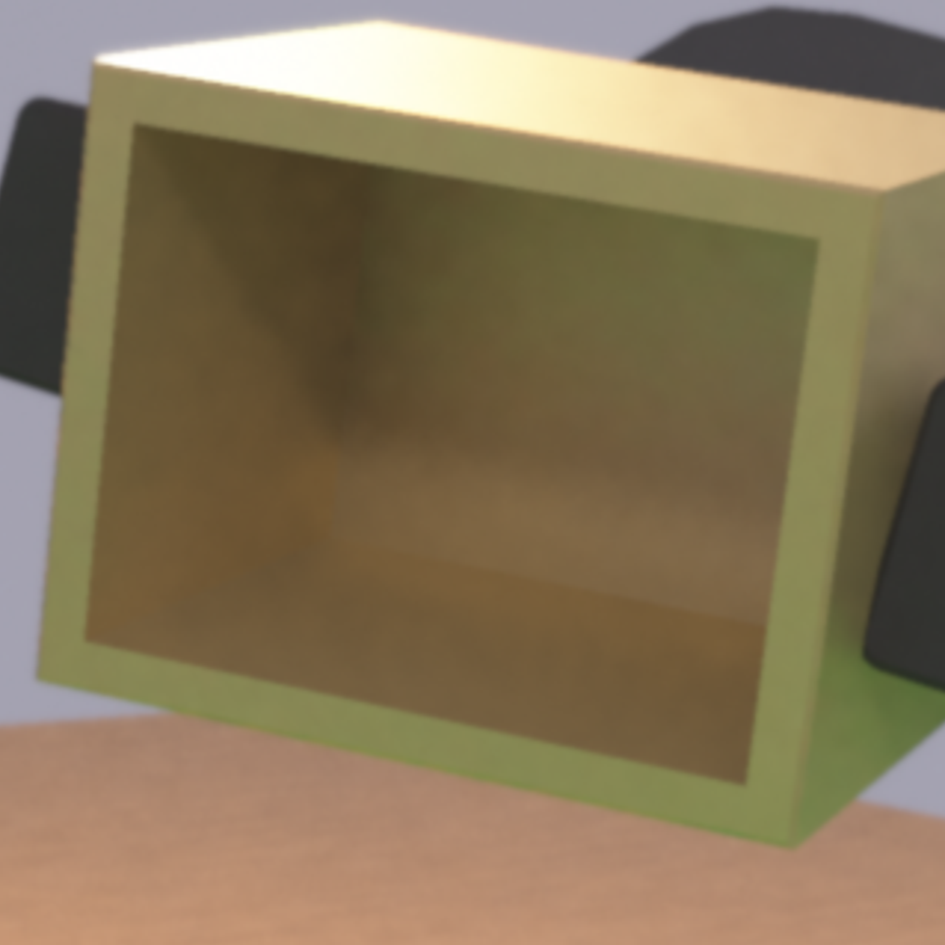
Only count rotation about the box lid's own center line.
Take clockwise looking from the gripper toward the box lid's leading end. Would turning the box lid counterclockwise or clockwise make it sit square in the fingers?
Counterclockwise
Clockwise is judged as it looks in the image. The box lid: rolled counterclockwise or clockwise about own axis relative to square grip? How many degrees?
Counterclockwise, 6 degrees
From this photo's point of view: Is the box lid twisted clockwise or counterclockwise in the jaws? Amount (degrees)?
Counterclockwise, 6 degrees
